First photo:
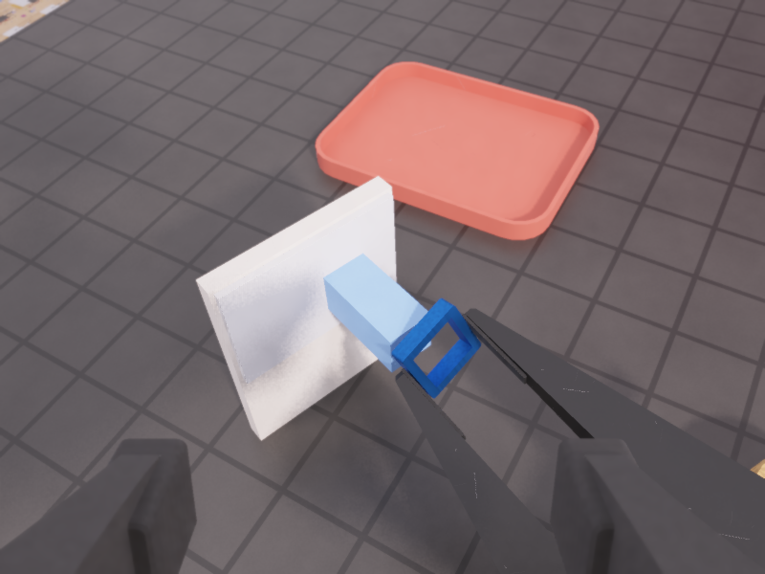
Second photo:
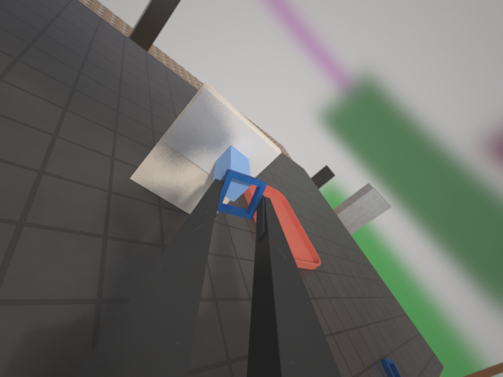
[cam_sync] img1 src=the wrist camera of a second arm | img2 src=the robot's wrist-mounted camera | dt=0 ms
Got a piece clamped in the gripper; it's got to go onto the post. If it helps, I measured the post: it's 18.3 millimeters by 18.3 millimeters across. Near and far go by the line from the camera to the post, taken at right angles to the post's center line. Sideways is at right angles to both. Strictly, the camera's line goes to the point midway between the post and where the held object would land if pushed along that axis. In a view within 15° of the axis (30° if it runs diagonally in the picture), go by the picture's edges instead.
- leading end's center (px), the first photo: (431, 344)
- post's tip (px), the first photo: (411, 343)
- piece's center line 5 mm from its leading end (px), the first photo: (440, 351)
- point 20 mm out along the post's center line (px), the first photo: (450, 381)
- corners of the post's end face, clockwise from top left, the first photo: (390, 342), (431, 314), (430, 345), (391, 372)
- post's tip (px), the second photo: (232, 186)
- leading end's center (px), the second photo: (238, 192)
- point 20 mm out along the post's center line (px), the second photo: (232, 204)
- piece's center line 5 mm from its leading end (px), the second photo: (240, 195)
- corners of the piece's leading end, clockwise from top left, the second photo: (227, 168), (264, 180), (249, 215), (212, 205)
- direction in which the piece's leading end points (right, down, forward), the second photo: [-0.26, -0.33, 0.91]
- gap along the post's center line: 5.7 mm
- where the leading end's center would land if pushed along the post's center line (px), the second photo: (238, 188)
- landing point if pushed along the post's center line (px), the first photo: (420, 334)

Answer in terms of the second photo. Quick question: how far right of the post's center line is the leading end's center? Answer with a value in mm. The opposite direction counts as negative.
4.3

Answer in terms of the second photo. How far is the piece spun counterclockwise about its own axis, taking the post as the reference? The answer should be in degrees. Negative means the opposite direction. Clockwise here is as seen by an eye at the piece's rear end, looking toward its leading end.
19

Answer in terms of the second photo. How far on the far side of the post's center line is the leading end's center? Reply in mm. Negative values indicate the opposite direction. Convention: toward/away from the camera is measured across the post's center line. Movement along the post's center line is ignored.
1.6

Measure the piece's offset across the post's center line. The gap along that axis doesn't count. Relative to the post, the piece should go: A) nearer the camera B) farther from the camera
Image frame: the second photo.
A

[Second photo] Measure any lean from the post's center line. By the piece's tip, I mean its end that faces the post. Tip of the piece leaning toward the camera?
No

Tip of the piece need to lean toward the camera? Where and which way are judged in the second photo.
Yes

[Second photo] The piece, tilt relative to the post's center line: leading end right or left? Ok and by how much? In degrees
10° left
